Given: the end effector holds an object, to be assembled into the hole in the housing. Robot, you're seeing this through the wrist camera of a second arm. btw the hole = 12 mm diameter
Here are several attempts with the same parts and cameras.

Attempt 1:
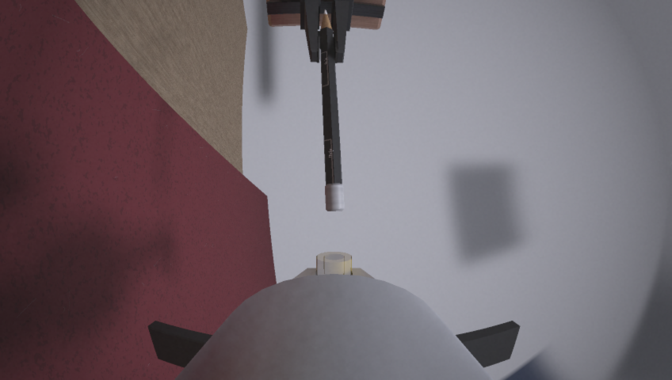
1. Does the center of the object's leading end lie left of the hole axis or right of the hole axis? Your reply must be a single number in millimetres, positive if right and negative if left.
0

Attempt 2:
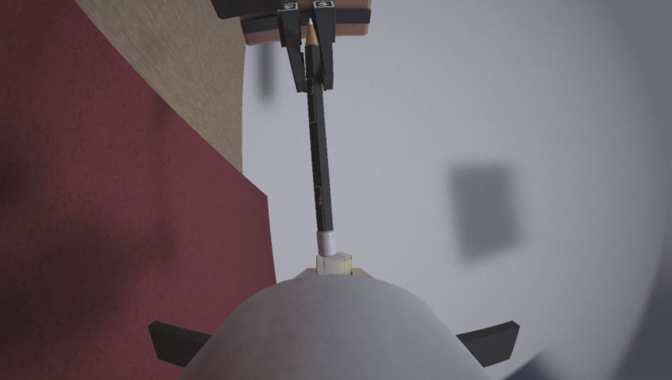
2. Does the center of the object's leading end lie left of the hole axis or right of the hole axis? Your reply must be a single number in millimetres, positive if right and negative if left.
-4

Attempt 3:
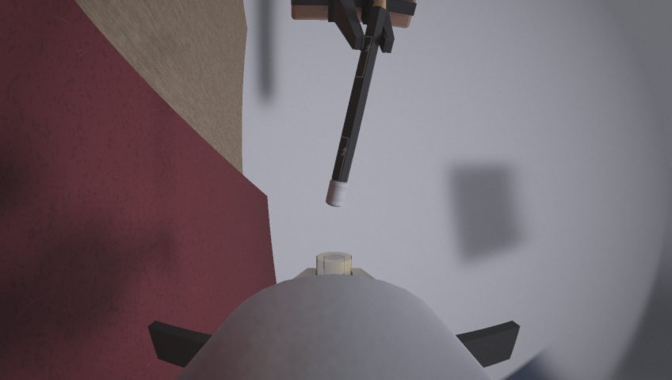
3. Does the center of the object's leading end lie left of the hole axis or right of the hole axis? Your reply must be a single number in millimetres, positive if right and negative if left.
0

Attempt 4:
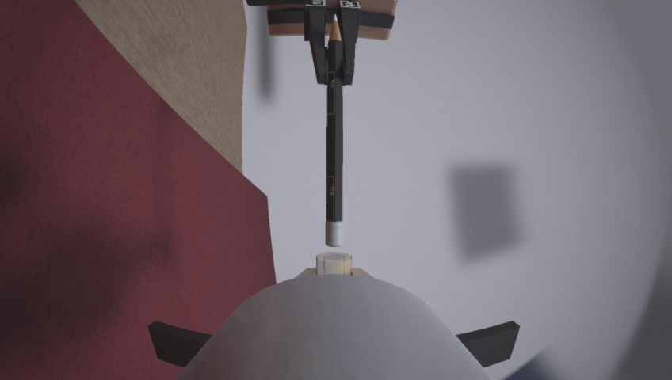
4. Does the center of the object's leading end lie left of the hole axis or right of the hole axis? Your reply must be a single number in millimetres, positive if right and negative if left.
0

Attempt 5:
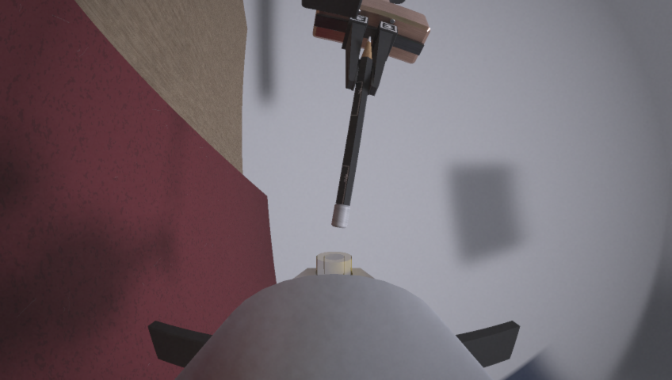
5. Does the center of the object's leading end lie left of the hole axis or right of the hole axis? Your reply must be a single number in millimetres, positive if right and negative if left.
3

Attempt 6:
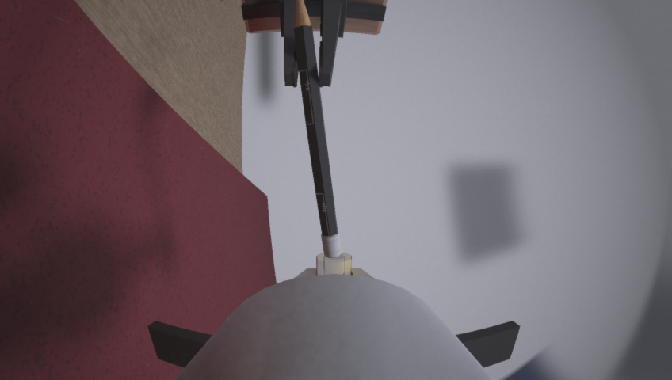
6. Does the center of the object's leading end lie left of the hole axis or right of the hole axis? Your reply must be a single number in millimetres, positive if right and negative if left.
-1

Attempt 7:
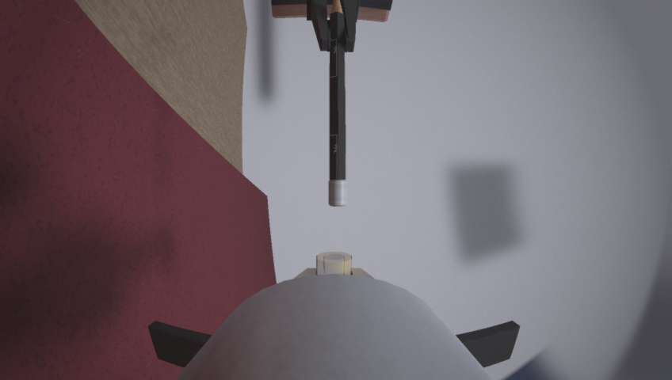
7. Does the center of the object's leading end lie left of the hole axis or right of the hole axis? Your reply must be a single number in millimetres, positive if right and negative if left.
2

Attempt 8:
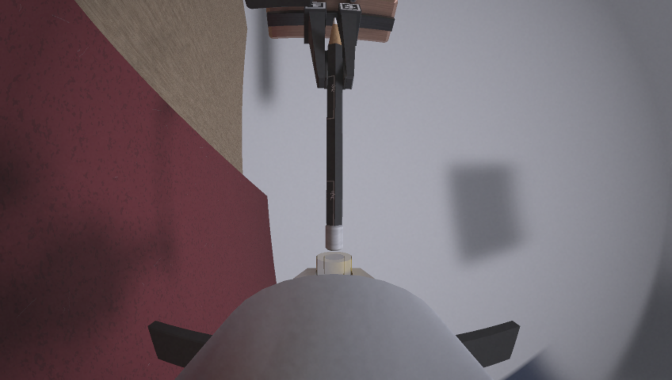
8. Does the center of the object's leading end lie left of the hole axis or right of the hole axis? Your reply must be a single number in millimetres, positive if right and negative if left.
0
